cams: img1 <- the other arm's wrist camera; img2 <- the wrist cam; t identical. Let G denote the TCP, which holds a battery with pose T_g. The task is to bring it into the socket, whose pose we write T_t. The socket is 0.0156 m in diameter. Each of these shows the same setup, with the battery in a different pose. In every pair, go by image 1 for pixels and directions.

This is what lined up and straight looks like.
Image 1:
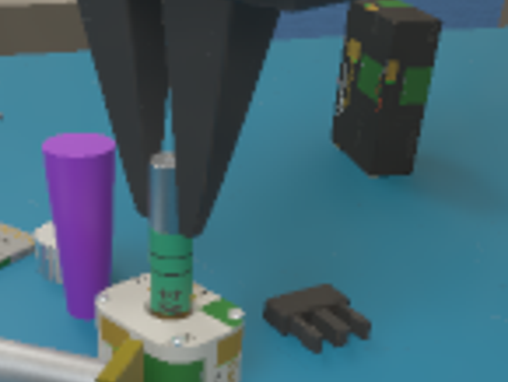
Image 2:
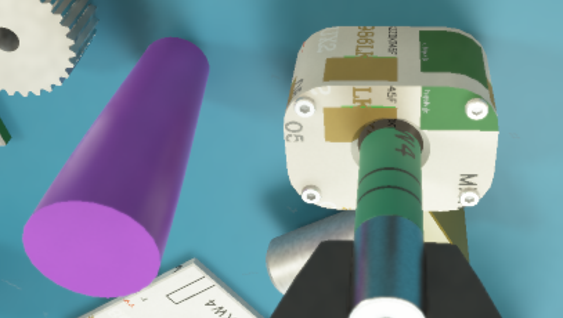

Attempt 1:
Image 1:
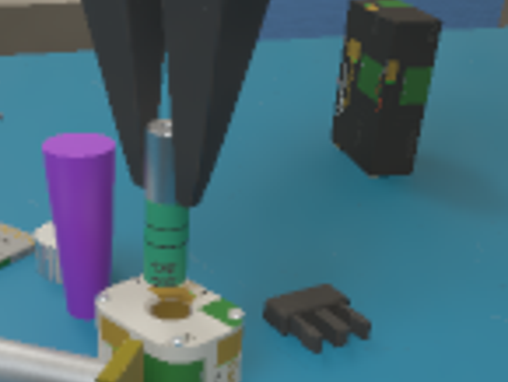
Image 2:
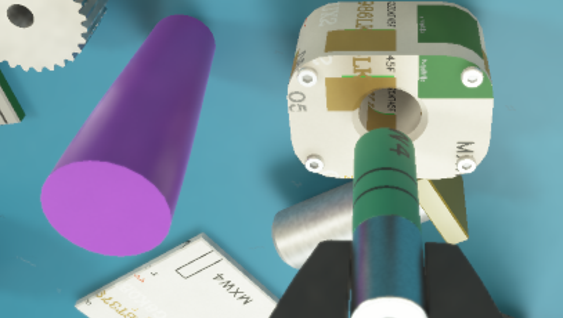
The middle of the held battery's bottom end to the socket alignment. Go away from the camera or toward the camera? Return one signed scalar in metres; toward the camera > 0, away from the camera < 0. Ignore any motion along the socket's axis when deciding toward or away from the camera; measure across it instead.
0.000
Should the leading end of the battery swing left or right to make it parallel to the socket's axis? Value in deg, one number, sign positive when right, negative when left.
1
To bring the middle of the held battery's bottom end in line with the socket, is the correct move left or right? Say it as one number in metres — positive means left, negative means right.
-0.002

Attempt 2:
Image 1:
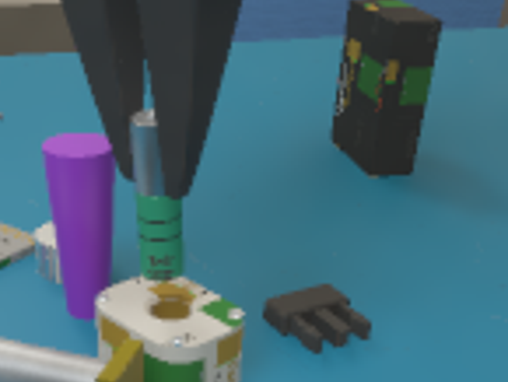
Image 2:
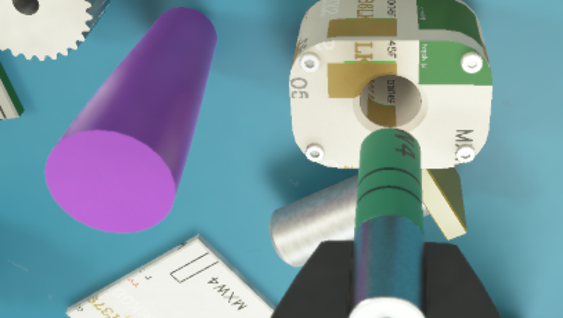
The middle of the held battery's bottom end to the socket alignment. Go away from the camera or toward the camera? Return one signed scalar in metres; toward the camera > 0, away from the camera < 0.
-0.002
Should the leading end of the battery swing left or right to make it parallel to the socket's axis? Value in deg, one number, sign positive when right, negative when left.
-3
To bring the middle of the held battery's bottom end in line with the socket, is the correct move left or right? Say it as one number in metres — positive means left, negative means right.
-0.003

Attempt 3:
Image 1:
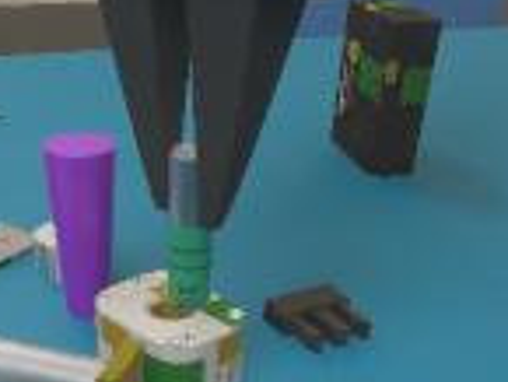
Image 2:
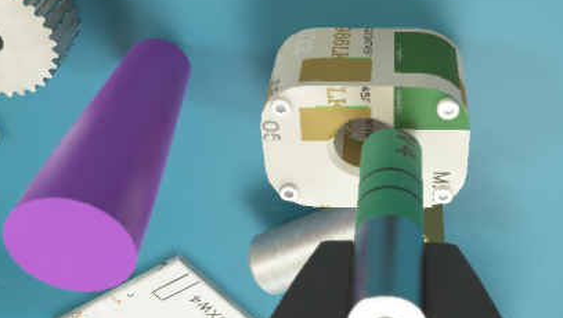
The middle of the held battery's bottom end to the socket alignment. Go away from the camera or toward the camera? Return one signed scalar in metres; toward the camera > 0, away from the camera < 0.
-0.003
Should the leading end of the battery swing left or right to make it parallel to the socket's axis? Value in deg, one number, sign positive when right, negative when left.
0
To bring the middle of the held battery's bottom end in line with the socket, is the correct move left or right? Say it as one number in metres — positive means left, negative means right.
0.006

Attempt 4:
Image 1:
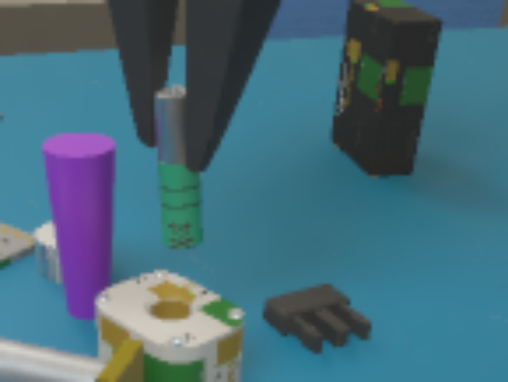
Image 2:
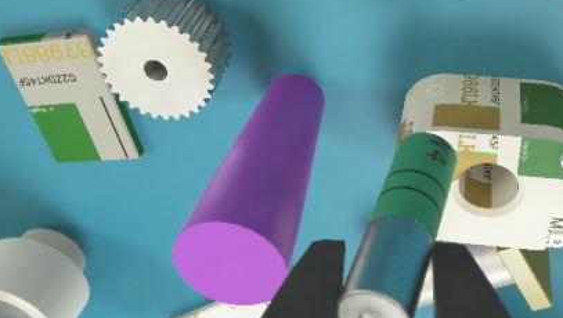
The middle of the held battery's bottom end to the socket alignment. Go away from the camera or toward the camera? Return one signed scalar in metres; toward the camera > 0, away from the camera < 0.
0.025
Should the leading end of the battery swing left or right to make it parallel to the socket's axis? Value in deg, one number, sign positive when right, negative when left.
-4
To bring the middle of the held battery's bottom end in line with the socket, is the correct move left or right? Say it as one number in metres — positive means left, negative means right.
0.004

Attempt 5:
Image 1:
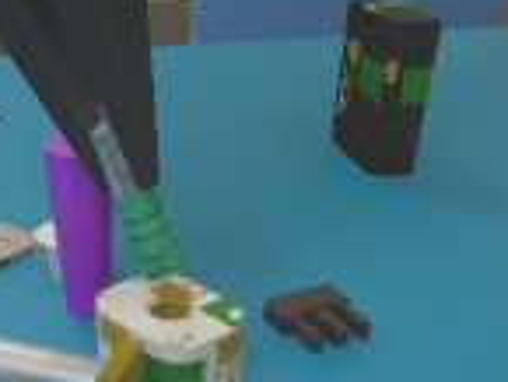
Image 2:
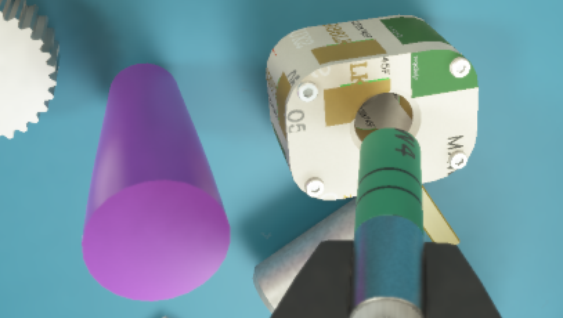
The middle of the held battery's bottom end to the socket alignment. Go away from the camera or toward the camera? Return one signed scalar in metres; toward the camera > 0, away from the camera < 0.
0.002
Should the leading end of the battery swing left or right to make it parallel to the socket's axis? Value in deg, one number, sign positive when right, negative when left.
-20
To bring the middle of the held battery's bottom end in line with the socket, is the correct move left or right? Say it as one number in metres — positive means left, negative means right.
-0.003
